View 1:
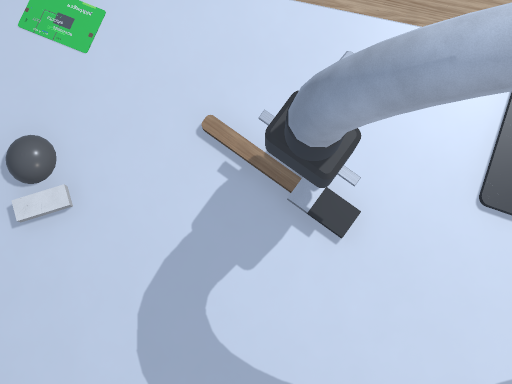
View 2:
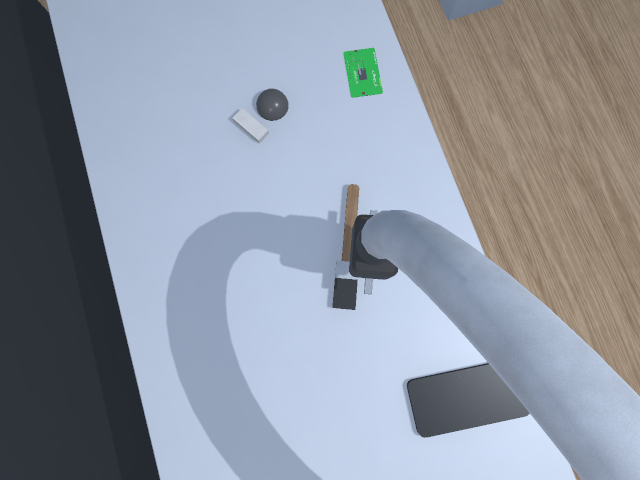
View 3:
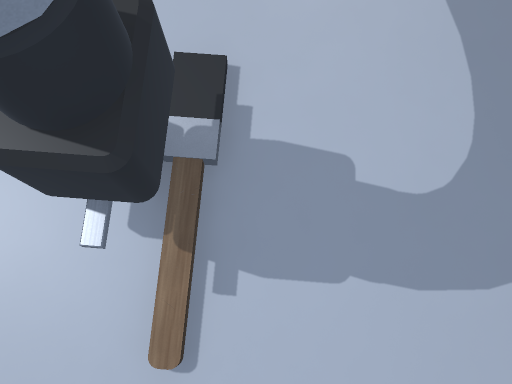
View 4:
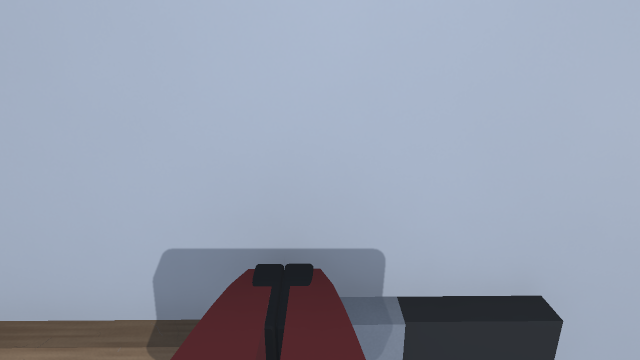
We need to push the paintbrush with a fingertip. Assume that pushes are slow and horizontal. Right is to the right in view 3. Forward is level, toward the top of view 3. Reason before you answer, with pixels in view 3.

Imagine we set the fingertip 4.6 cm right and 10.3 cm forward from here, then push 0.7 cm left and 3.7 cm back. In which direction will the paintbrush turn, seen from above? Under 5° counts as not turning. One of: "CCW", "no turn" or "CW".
Center of mass: [187, 177]
Path: [222, 22] to [211, 72]
The line of the push goes through the center of mass.
That leaves almost no lever to turn it.
Answer: no turn
